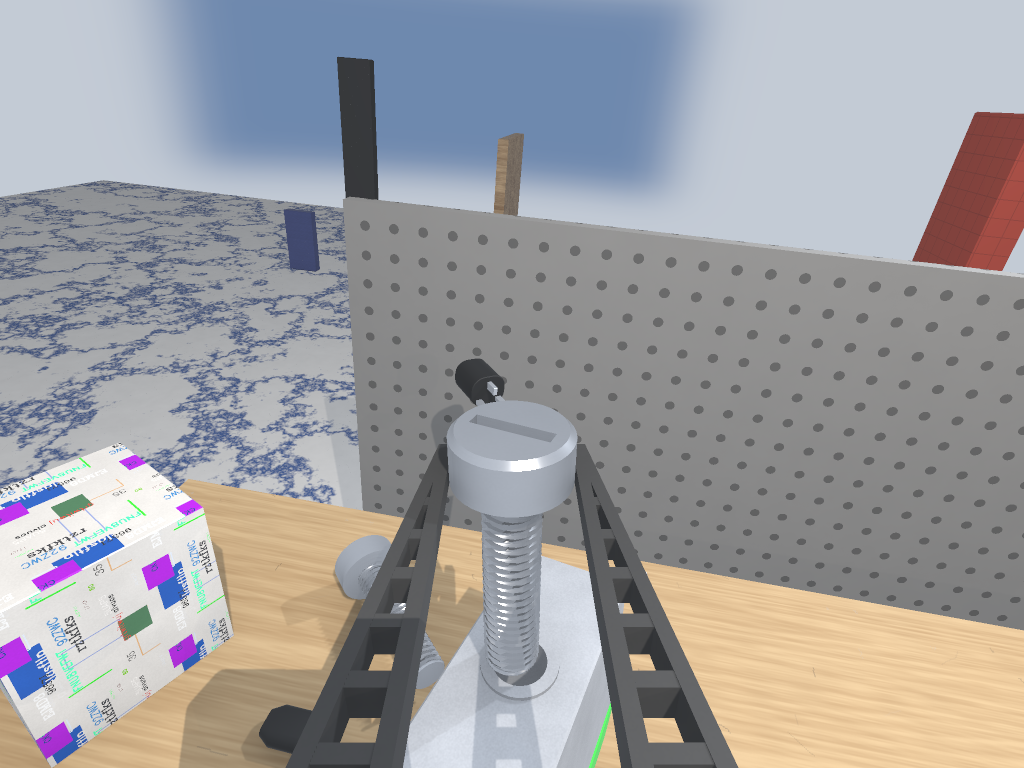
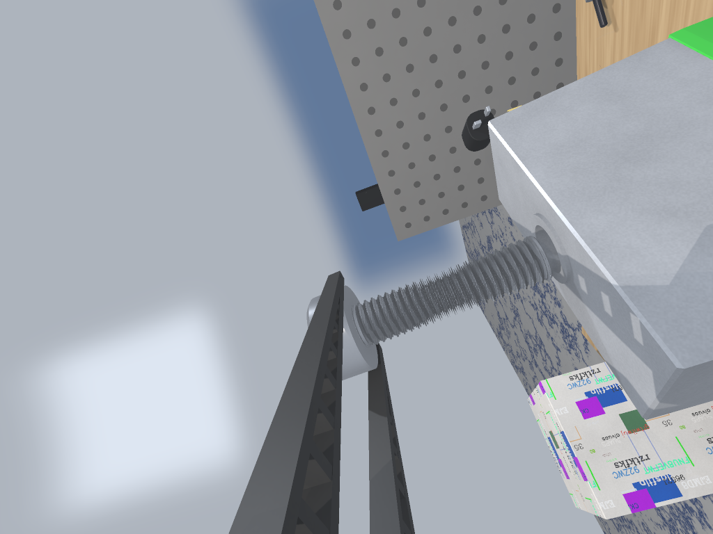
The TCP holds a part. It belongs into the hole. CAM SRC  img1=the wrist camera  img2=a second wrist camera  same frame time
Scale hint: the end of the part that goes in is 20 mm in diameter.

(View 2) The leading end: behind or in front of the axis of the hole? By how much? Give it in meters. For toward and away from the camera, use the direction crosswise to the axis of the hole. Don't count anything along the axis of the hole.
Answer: Behind, 0.0024 m
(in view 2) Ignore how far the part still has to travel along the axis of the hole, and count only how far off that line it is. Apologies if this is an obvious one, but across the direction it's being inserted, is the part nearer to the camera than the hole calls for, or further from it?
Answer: further
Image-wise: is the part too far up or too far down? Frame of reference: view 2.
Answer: Too far down
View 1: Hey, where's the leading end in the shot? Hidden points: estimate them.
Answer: (511, 652)
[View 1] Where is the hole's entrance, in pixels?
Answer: (519, 660)
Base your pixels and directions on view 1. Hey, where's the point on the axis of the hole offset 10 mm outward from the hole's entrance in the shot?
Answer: (520, 641)
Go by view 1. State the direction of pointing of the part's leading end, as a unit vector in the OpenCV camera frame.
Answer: [0.00, 0.90, 0.44]
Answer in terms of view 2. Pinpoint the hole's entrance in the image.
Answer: (547, 249)
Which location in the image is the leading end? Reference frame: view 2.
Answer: (540, 257)
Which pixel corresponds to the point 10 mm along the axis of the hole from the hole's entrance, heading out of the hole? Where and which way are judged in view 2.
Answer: (522, 258)
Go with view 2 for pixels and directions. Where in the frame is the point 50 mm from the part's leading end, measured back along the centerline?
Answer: (422, 302)
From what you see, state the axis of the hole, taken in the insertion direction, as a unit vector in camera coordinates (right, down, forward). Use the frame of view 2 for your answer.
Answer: [0.91, -0.38, -0.18]
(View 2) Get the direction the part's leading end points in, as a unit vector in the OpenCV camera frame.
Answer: [0.91, -0.38, -0.18]
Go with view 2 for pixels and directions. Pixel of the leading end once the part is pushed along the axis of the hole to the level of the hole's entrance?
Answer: (548, 254)
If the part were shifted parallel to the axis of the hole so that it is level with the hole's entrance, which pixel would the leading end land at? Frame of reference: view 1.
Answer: (511, 658)
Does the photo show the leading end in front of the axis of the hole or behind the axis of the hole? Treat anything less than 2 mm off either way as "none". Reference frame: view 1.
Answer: none
